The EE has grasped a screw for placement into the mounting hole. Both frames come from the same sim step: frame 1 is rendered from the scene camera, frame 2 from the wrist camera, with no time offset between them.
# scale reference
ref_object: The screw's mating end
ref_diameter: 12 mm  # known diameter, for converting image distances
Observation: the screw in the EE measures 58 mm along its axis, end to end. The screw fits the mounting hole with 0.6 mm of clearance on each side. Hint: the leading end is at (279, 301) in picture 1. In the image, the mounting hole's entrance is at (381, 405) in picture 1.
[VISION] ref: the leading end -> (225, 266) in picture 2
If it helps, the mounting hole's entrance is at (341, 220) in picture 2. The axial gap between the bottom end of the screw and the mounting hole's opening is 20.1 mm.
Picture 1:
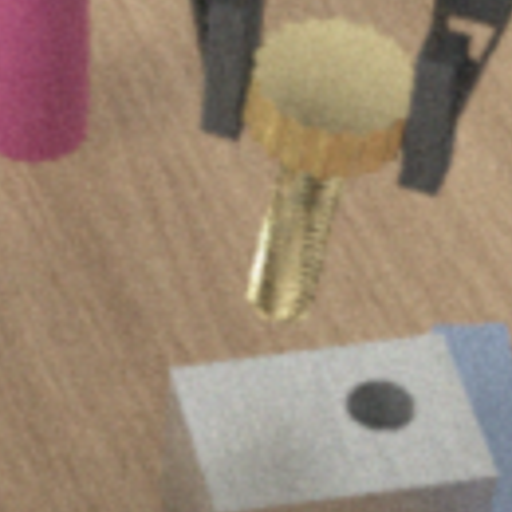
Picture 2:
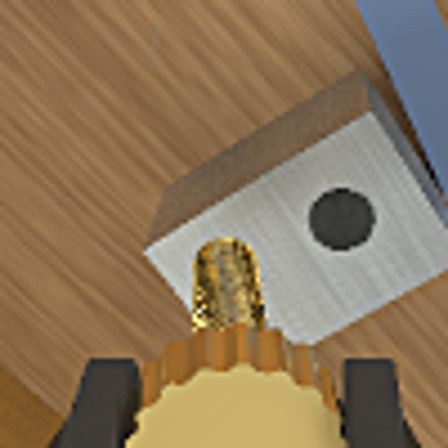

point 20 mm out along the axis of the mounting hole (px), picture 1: (392, 331)
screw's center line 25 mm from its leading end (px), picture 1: (303, 208)
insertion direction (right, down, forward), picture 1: [0.03, 0.69, 0.72]
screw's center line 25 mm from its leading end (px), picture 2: (229, 334)
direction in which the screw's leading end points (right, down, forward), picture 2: [-0.09, -0.54, 0.84]
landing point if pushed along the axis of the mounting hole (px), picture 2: (232, 222)
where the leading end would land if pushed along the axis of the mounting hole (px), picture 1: (271, 375)

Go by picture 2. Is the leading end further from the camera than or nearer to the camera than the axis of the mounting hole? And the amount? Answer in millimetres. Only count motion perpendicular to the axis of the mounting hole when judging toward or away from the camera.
1.3 mm further

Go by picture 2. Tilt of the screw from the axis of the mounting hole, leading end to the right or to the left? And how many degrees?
5° left

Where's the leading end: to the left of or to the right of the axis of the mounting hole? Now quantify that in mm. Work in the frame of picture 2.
21.1 mm left

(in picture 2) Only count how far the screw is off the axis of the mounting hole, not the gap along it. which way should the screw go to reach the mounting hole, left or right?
right
